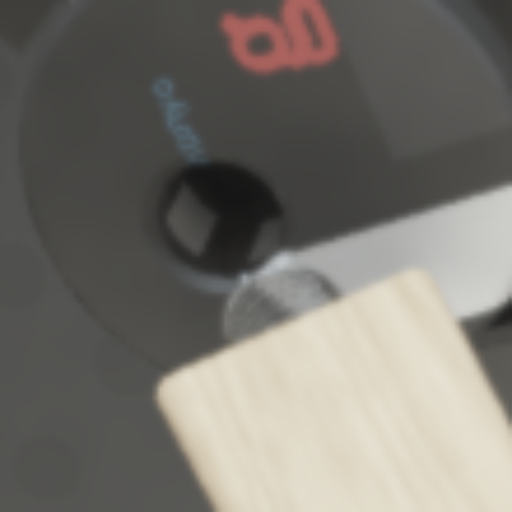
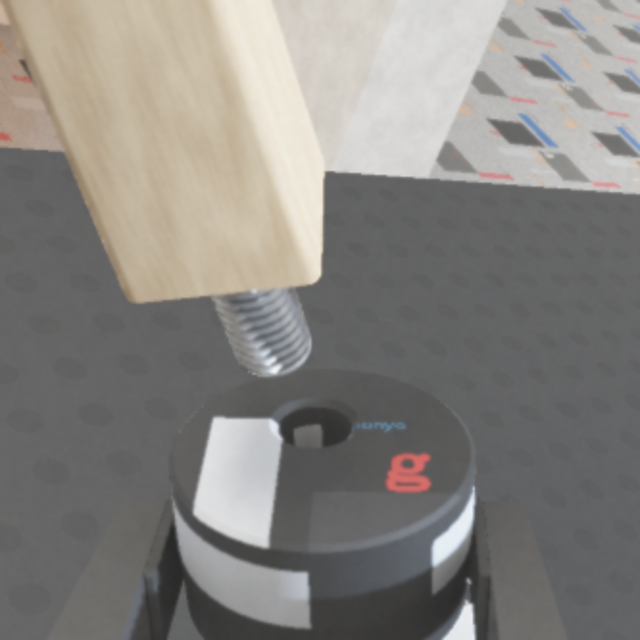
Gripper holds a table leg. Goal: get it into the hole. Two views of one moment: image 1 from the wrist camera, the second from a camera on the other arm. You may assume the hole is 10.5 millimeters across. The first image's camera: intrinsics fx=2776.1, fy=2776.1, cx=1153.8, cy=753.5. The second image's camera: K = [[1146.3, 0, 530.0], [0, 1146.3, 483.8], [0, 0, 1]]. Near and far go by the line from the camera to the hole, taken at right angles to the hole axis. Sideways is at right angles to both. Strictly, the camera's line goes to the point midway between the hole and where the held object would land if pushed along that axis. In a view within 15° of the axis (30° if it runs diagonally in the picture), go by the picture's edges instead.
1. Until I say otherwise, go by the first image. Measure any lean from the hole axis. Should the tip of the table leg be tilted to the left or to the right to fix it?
The tip should be tilted to the right.

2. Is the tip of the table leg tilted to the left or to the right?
The tip is tilted to the left.

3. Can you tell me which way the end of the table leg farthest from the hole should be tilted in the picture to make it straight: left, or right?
Left

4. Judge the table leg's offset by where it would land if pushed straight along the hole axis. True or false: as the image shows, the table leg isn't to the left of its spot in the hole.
True

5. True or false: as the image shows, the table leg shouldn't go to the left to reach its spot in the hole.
False
